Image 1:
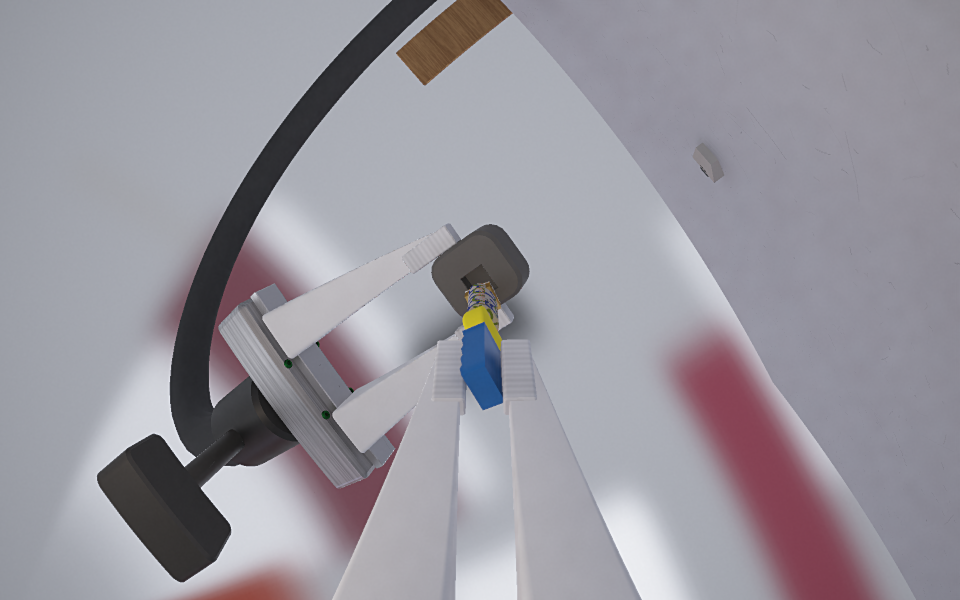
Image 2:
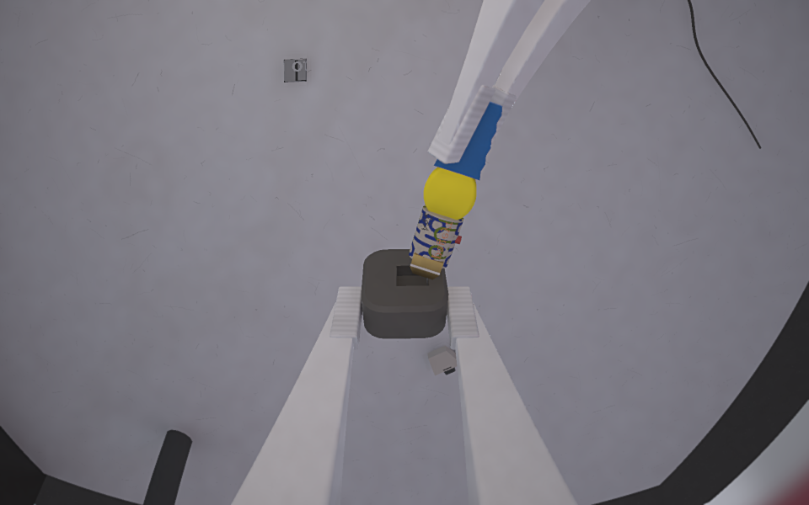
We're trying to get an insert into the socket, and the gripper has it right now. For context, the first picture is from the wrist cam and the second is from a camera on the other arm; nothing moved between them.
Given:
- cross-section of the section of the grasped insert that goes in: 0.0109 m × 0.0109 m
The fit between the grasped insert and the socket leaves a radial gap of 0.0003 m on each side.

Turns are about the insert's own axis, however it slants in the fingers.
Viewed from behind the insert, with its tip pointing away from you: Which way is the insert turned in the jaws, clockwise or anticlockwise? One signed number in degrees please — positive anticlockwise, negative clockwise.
25
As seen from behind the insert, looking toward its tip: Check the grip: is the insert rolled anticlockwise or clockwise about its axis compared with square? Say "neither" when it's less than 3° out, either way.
Anticlockwise
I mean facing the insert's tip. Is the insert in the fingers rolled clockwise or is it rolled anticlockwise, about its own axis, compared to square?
Clockwise
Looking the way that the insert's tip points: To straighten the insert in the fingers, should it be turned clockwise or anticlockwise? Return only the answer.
Clockwise
